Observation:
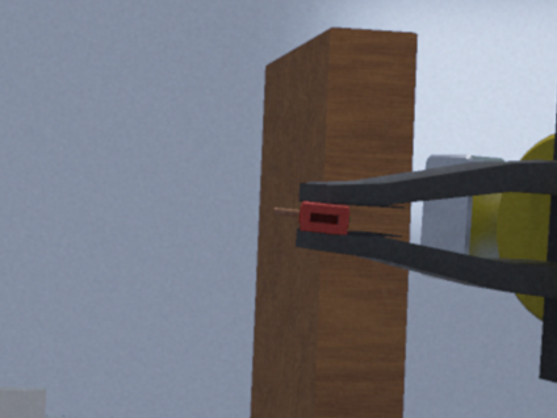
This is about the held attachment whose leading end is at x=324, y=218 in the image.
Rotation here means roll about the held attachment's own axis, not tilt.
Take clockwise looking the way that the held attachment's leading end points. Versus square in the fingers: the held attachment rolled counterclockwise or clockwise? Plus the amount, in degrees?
counterclockwise, 2°
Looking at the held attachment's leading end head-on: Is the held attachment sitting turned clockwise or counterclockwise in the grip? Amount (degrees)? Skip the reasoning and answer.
clockwise, 2°
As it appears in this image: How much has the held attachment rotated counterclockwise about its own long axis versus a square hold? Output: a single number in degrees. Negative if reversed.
-2
